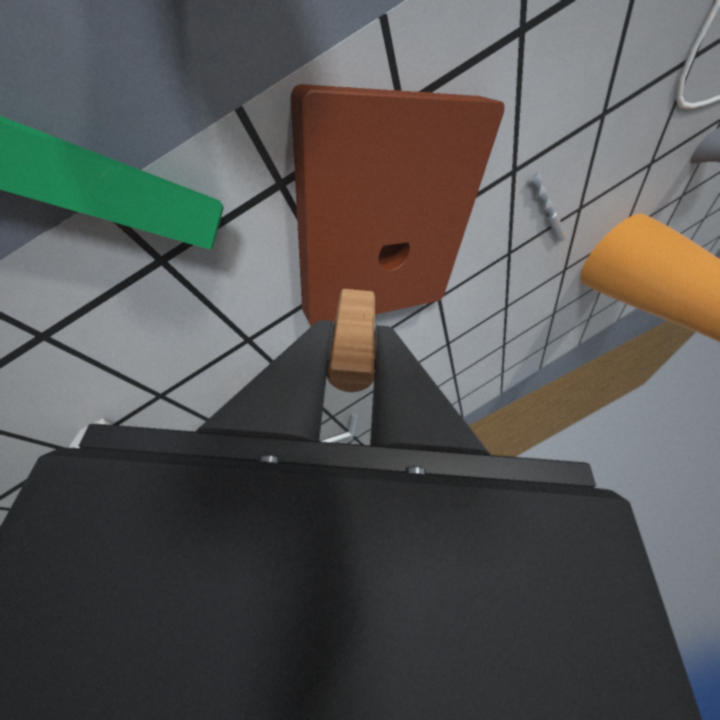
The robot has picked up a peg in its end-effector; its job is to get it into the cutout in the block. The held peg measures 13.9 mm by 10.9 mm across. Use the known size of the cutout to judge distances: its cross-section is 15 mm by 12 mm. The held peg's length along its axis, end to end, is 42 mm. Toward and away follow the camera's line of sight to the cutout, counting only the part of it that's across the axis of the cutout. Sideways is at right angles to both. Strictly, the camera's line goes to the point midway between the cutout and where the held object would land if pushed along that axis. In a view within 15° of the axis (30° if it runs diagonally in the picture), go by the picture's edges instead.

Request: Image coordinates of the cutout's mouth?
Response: (394, 254)

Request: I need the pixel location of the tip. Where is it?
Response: (357, 298)

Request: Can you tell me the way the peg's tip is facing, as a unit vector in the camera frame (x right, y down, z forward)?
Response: [0.04, -0.70, 0.71]

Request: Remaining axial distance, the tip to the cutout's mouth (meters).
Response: 0.0157 m

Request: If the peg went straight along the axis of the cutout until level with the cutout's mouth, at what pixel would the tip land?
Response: (341, 277)

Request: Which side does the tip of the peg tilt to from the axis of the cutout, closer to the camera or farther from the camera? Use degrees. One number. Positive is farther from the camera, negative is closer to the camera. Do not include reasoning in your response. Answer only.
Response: 20

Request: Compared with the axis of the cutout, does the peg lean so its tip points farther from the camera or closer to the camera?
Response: Farther

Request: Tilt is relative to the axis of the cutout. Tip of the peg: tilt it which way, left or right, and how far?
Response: 20° to the left

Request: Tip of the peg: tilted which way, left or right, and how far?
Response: 20° to the right
